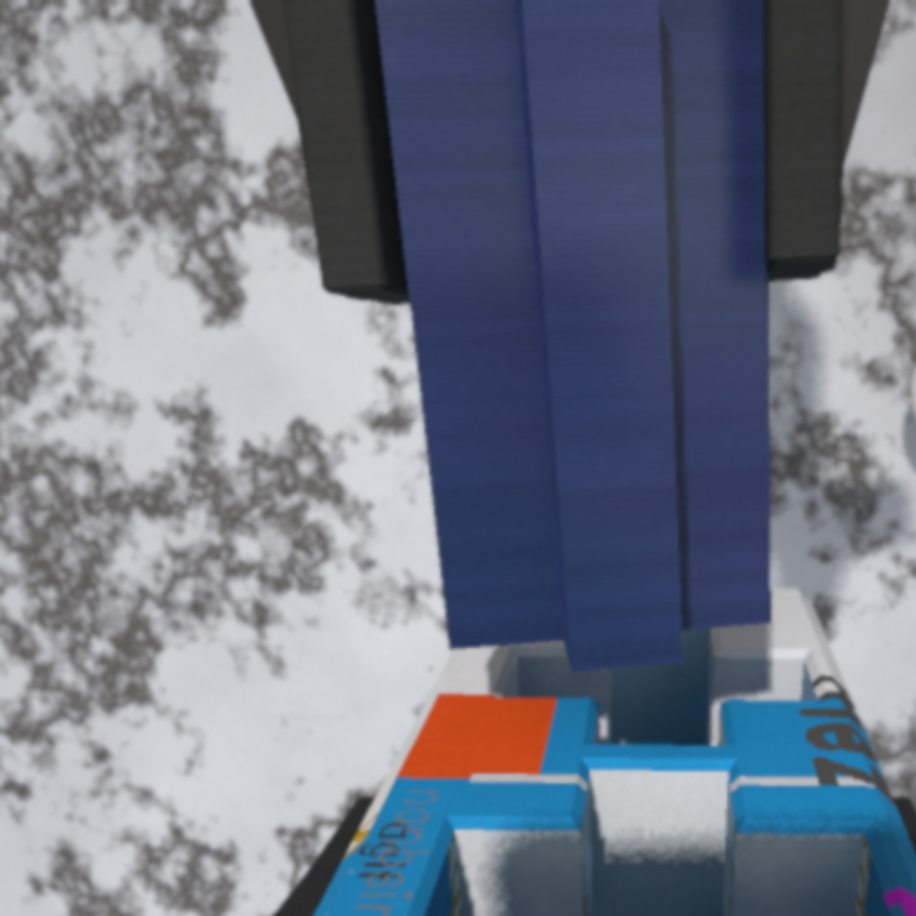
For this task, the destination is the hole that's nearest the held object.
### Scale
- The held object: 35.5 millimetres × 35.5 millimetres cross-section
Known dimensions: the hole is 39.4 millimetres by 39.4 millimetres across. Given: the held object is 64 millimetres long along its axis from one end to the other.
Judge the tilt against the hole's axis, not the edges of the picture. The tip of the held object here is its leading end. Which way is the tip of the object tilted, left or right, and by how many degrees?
Right, 3 degrees
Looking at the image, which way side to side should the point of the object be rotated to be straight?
Left
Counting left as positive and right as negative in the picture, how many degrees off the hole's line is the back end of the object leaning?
3°
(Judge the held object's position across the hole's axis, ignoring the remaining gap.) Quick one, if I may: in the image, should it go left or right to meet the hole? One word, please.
right
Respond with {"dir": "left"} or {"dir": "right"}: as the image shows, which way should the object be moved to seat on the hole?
{"dir": "right"}
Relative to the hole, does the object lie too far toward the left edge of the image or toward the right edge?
It lies too far toward the left edge.
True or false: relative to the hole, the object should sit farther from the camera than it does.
True
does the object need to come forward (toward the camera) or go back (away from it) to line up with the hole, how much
back, 12 mm
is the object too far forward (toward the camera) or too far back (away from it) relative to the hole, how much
too far forward, 12 mm
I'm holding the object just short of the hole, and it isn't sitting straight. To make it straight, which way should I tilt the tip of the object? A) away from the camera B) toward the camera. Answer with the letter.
A
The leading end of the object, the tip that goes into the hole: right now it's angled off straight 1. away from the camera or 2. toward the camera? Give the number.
2
